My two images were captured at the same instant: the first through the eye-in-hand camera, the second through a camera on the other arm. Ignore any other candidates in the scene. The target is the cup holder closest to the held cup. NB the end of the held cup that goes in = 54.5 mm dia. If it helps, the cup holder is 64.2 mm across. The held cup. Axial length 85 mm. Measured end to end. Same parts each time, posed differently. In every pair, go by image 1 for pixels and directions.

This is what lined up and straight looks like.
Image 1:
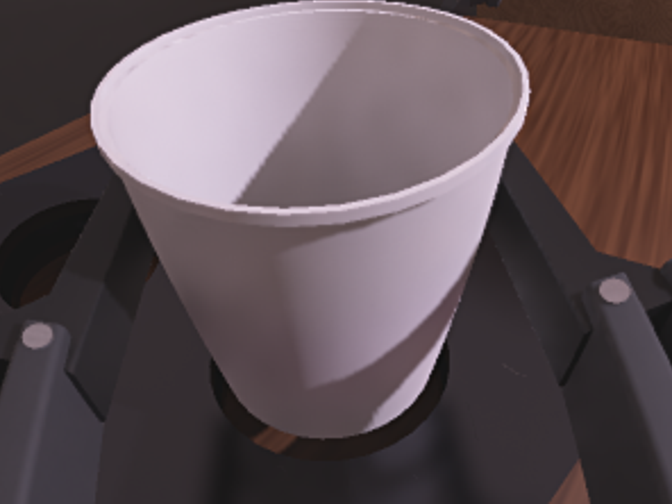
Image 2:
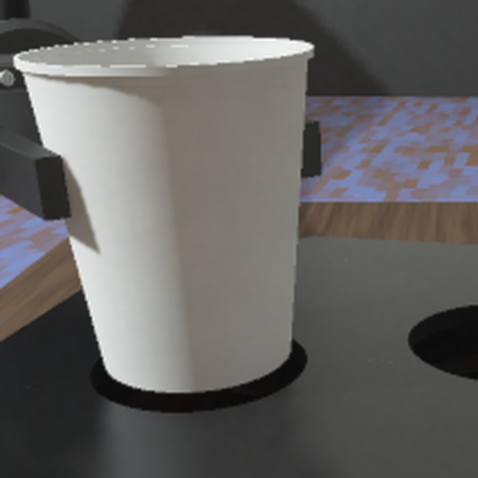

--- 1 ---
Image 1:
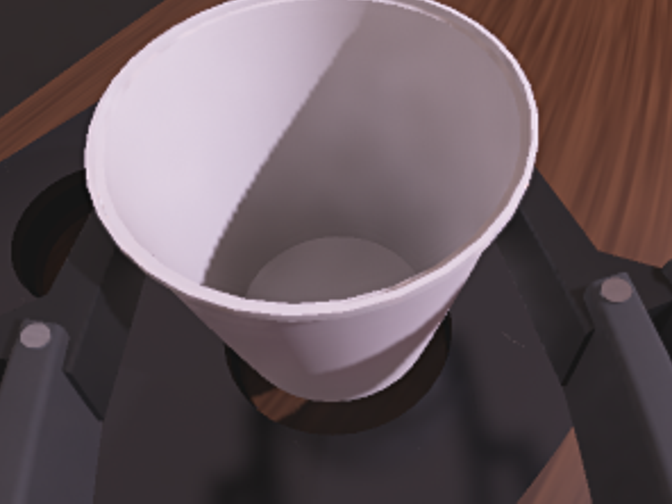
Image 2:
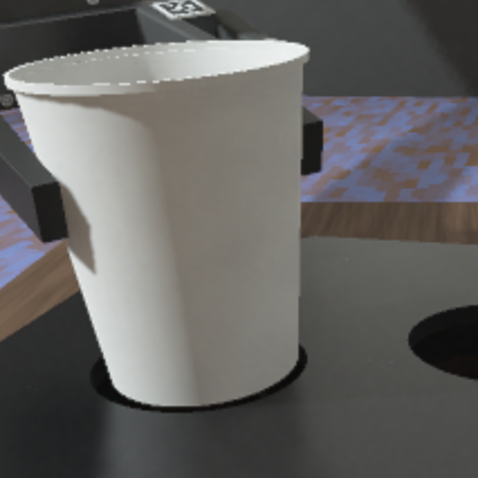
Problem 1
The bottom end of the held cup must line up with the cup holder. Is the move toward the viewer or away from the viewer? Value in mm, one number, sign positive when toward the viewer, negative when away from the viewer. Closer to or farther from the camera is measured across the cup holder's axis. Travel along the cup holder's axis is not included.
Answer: 4
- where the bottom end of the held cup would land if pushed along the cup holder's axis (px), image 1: x=335, y=315
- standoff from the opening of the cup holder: 2 mm

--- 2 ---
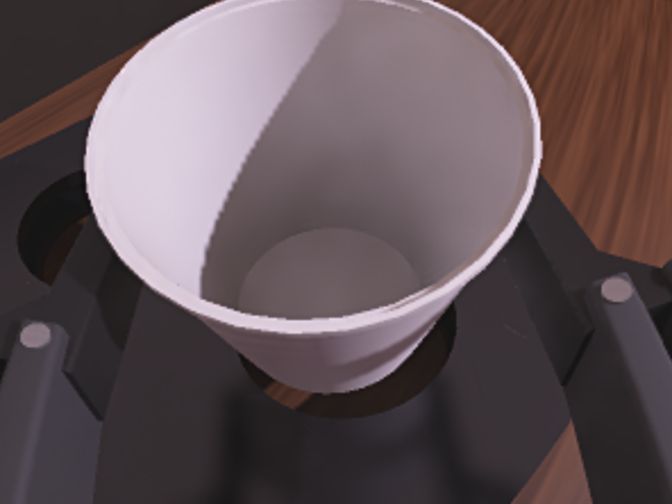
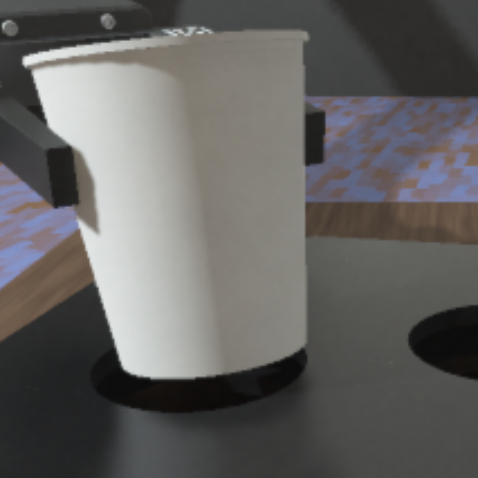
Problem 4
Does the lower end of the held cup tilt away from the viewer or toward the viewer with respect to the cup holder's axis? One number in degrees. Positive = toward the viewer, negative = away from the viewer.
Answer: -9
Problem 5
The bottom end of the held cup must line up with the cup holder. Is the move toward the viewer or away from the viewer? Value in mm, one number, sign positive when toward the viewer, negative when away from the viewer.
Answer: 3
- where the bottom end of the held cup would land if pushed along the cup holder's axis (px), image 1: x=330, y=312
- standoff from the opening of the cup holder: 4 mm

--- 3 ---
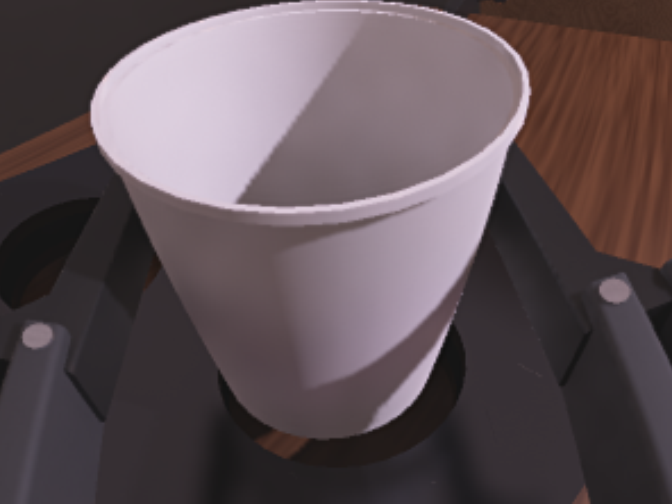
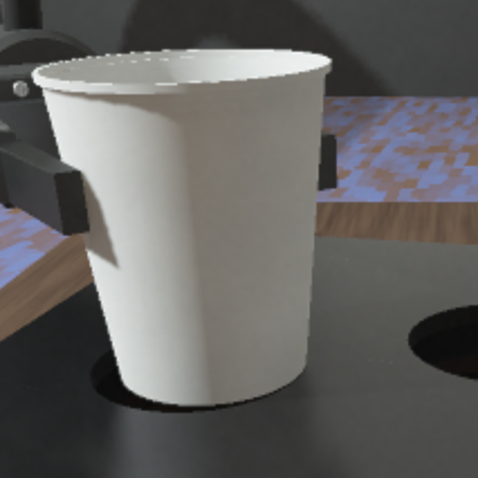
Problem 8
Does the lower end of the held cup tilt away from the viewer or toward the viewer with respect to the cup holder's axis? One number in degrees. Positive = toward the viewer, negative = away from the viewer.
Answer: 0
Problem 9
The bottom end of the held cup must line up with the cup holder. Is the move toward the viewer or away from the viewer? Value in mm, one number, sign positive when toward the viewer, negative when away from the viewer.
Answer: 3
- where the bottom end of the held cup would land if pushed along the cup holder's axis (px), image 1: x=328, y=351
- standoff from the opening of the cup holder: 0 mm

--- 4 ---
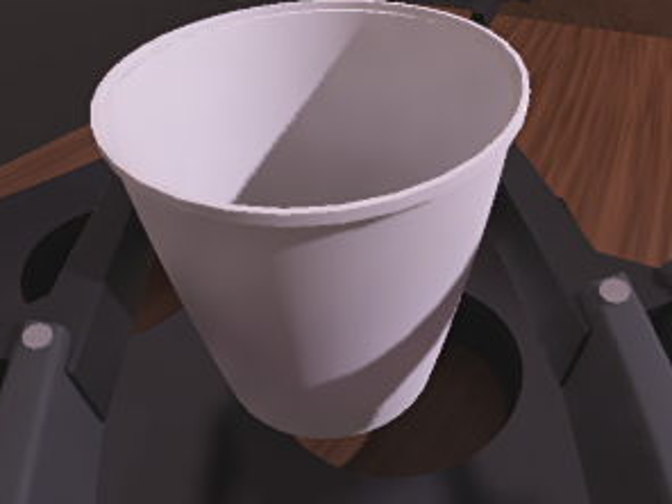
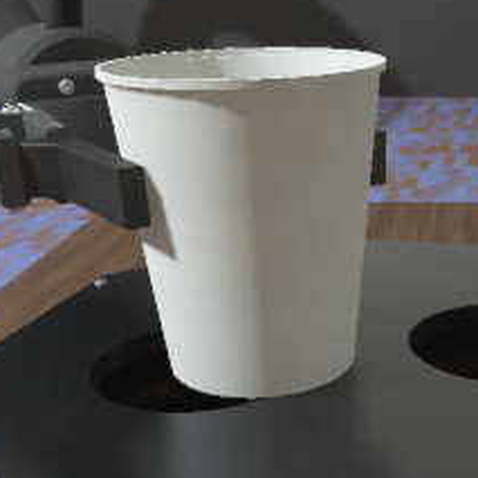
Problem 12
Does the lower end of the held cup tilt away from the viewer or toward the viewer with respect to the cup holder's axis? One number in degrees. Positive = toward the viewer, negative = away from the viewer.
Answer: 0
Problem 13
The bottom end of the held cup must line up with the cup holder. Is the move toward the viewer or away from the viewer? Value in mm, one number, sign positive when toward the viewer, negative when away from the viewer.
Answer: 6
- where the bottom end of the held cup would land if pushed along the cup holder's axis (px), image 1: x=328, y=350
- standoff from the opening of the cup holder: 0 mm

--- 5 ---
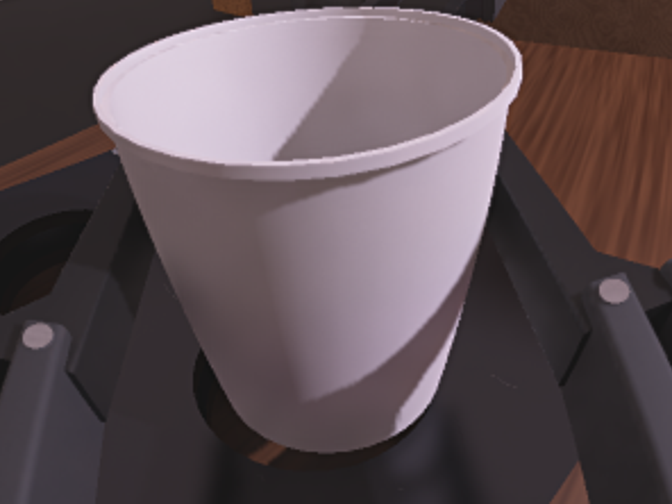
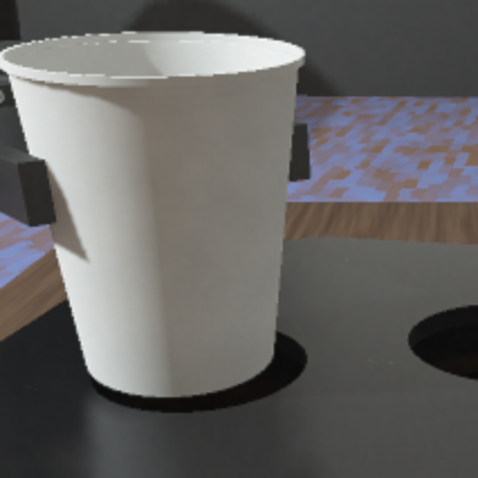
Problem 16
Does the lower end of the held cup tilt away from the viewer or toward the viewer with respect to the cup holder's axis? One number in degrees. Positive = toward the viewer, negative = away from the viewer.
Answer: 3
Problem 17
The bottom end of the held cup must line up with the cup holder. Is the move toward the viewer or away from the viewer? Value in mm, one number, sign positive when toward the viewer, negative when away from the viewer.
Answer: -3
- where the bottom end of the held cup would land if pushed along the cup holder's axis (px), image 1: x=332, y=373
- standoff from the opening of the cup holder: 4 mm
